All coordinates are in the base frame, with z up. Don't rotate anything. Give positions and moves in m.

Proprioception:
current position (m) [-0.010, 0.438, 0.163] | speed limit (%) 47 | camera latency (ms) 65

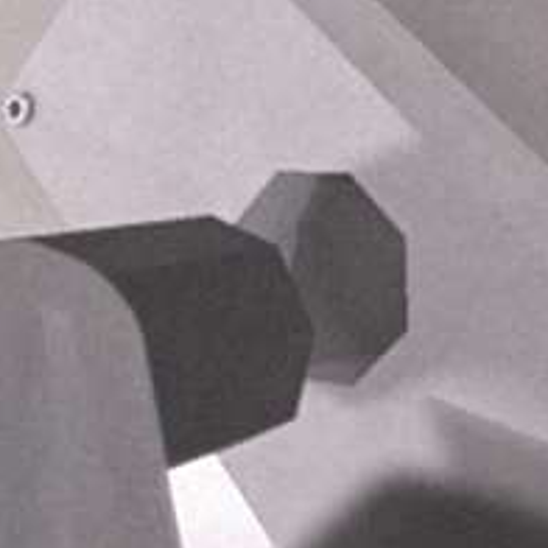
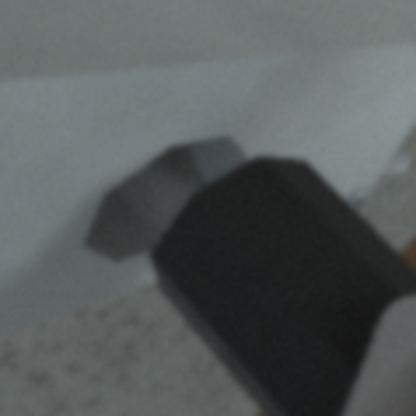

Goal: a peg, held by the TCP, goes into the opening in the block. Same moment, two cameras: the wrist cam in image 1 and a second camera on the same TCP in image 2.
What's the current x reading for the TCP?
-0.010 m

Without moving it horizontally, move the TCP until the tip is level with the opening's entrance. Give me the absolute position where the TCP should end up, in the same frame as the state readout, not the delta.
[-0.010, 0.438, 0.151]
